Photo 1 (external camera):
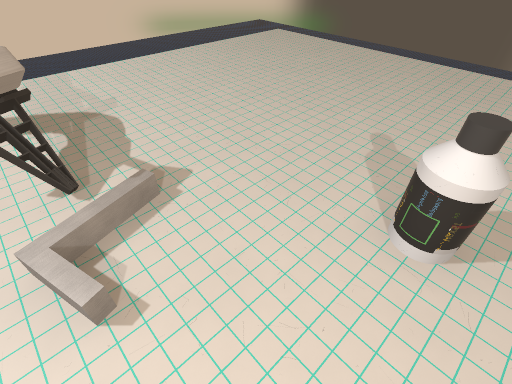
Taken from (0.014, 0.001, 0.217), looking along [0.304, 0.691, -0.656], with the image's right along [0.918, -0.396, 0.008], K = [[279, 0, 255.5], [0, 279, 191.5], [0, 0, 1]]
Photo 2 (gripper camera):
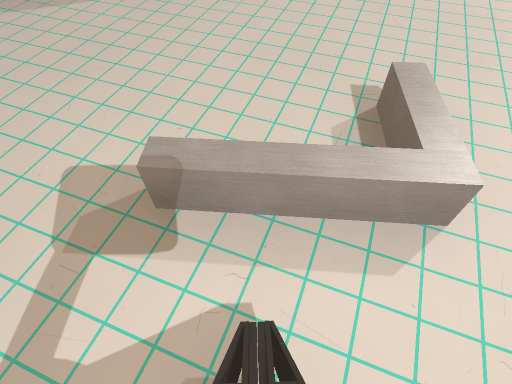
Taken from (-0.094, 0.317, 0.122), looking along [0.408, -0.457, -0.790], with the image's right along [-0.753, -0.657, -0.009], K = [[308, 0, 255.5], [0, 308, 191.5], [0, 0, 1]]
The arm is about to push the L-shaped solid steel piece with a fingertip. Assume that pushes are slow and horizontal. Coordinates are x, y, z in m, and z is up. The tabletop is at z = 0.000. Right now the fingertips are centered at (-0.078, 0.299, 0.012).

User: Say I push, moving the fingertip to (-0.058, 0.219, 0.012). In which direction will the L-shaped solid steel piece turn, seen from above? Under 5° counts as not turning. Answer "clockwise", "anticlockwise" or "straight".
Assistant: straight

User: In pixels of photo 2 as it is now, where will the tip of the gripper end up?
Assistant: (337, 170)

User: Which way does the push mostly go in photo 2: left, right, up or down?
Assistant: up

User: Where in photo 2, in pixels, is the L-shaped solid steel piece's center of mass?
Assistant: (342, 160)

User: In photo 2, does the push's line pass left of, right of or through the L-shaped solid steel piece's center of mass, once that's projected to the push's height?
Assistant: Through it

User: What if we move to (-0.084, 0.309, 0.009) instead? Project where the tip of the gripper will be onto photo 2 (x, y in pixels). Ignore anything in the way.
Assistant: (250, 378)

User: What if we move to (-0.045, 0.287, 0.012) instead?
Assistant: (213, 252)

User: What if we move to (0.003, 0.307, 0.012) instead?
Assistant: (101, 217)

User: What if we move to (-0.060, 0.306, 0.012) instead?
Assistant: (206, 315)

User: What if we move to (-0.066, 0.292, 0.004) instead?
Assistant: (246, 304)
